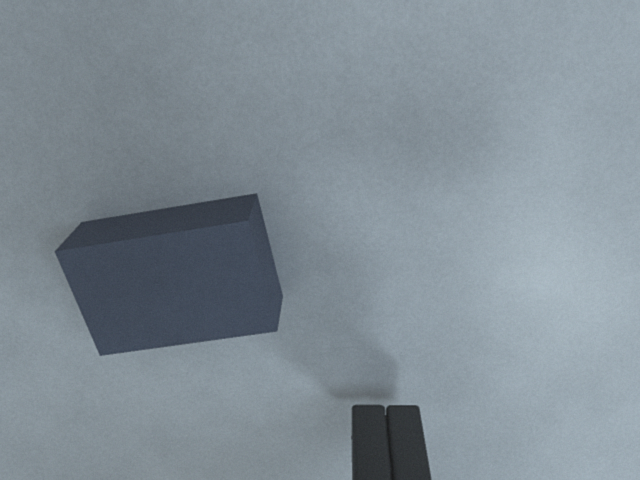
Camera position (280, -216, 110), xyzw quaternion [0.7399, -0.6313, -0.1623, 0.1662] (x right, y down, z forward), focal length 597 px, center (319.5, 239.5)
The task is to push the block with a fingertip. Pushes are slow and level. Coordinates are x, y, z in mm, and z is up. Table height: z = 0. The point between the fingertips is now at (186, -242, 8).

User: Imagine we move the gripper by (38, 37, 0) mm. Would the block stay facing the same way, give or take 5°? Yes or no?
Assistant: No
